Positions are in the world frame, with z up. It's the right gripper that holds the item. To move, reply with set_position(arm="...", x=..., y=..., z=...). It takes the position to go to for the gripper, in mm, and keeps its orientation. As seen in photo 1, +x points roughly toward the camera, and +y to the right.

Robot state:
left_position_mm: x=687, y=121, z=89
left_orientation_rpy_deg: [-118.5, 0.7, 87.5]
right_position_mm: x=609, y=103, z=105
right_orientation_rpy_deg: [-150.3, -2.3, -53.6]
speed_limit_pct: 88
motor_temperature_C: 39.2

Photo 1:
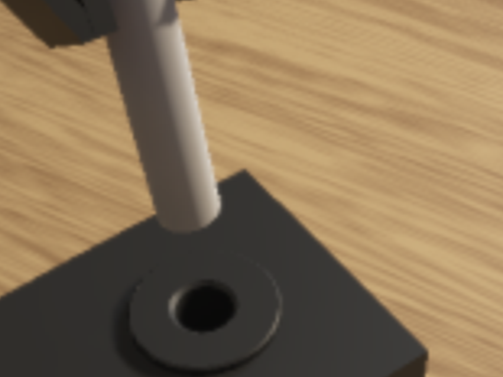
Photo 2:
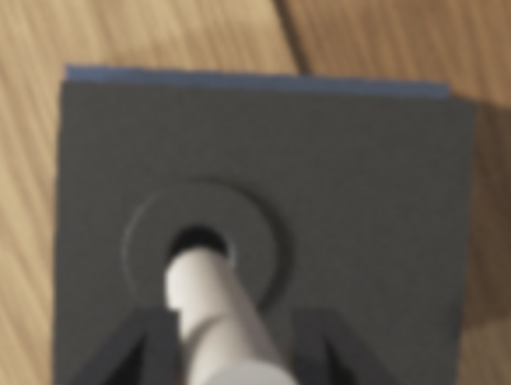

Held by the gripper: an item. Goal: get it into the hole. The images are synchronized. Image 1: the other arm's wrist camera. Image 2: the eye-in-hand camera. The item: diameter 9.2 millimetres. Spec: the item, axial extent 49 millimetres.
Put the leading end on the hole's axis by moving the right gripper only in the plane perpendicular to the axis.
set_position(arm="right", x=609, y=103, z=105)

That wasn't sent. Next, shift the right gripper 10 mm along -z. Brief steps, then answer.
Now at x=609, y=103, z=105
Move by x=0, y=0, z=-10
x: 609 + 0 = 609
y: 103 + 0 = 103
z: 105 - 10 = 95
So: set_position(arm="right", x=609, y=103, z=95)
